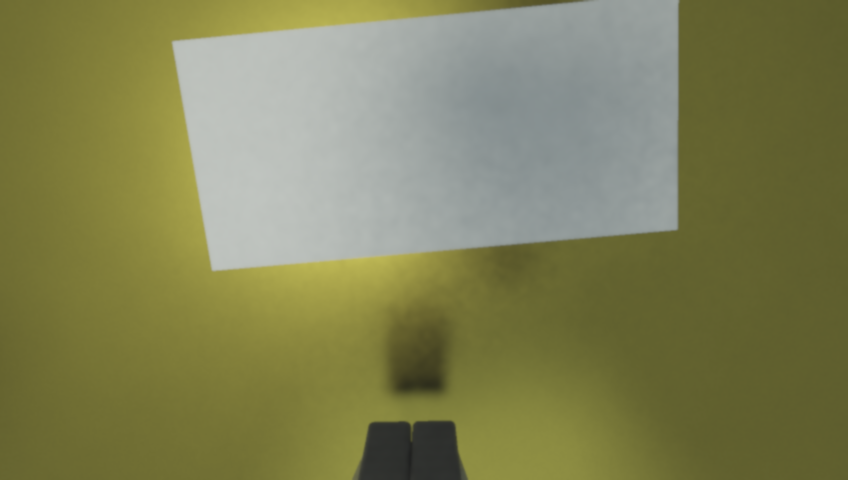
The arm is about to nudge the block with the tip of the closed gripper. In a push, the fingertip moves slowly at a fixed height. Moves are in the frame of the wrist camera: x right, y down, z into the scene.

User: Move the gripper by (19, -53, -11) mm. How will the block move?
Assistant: It slides, and turns counterclockwise by about 25° (seen from above).
